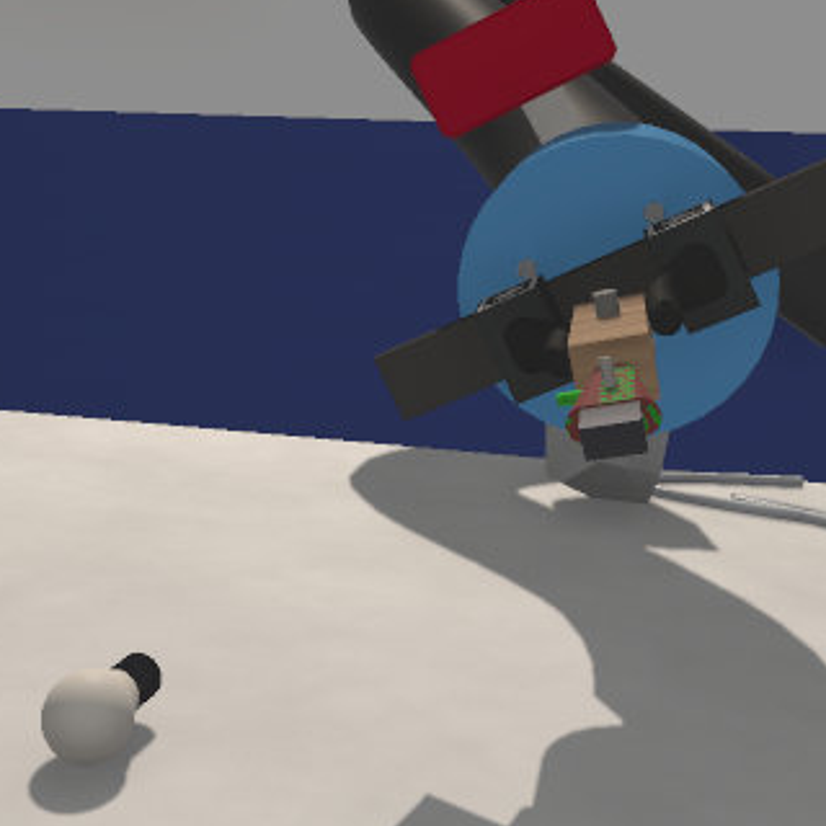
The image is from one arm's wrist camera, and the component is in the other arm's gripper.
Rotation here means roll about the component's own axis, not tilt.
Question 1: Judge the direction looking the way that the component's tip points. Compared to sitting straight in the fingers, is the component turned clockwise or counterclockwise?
Counterclockwise

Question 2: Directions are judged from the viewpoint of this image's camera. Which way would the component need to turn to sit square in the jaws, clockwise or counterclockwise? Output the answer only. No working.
Counterclockwise
